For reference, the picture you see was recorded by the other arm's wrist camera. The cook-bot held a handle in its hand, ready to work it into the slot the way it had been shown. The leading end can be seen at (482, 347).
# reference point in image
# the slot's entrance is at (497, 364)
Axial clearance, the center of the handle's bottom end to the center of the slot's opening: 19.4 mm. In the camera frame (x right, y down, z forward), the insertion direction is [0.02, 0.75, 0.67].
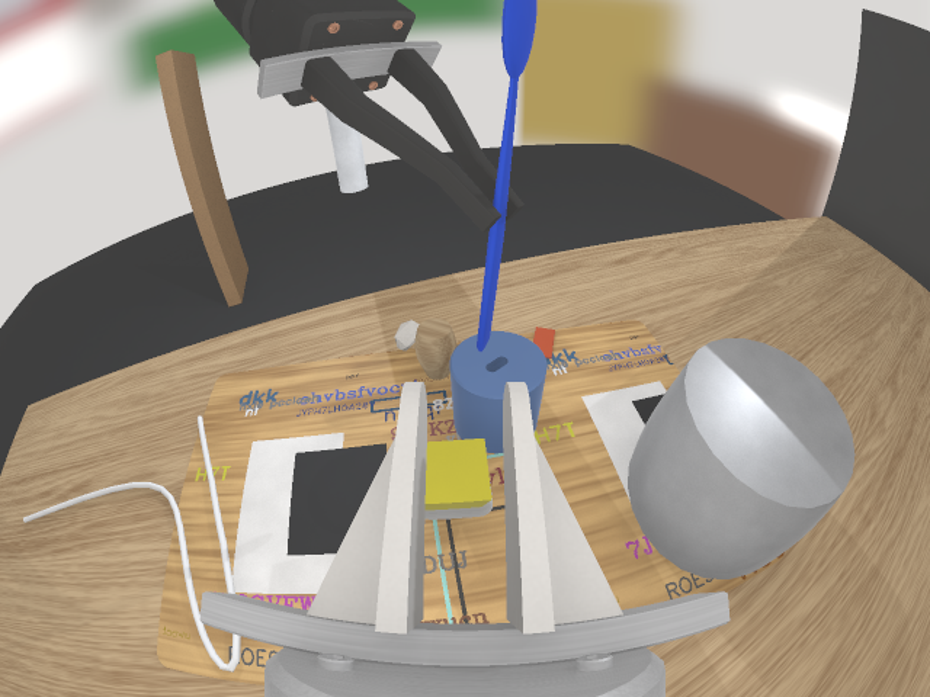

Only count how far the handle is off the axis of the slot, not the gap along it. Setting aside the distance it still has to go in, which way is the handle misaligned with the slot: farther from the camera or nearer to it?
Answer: Nearer

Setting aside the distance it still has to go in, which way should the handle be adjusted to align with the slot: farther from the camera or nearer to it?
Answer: Farther

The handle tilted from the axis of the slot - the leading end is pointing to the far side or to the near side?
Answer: Far side

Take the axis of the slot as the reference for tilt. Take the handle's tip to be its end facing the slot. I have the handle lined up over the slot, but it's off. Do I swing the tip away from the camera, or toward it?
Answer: Toward the camera.

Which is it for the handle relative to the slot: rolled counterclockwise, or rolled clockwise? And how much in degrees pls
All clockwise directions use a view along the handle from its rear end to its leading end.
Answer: Counterclockwise, 23.2°

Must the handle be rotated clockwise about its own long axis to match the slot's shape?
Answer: Yes

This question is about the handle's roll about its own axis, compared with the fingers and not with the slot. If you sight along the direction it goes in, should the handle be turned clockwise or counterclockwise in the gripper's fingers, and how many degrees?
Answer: Clockwise, 16.2 degrees

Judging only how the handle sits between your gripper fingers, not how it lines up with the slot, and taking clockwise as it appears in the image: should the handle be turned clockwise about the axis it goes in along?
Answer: Yes
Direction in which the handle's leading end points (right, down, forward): [-0.06, 0.70, 0.71]
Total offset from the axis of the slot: 11.4 mm
